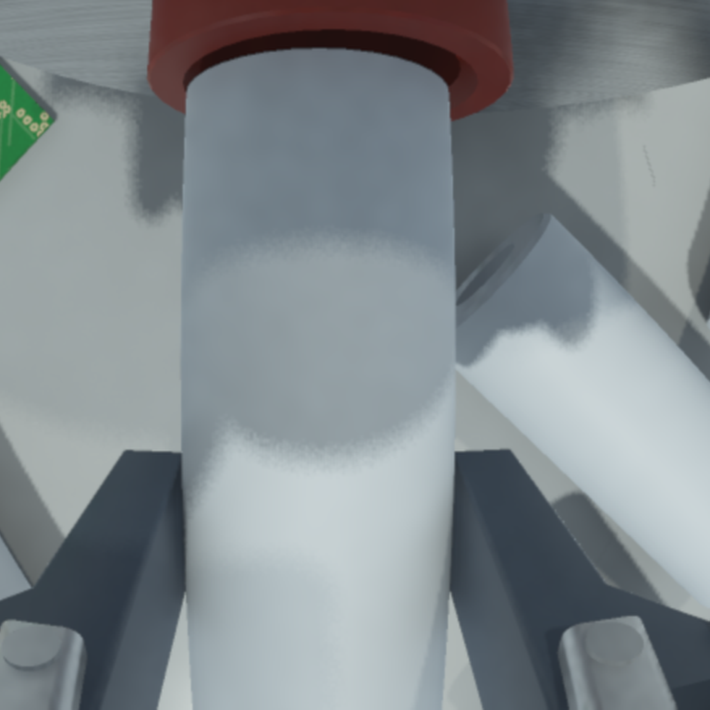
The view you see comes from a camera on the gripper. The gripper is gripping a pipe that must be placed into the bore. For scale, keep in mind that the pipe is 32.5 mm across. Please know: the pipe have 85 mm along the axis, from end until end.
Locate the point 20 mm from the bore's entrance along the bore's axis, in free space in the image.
(331, 247)
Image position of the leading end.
(317, 98)
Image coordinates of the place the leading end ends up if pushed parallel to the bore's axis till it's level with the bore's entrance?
(317, 88)
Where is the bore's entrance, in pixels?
(330, 89)
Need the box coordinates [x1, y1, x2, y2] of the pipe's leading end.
[187, 49, 448, 133]
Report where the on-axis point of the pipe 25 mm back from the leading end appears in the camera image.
(318, 300)
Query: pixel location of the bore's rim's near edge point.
(331, 37)
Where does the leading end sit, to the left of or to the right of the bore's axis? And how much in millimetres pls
1.6 mm left
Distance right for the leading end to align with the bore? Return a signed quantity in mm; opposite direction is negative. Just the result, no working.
+1.6
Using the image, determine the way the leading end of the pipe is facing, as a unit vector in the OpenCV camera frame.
[0.00, -1.00, 0.09]
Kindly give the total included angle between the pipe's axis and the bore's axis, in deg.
0
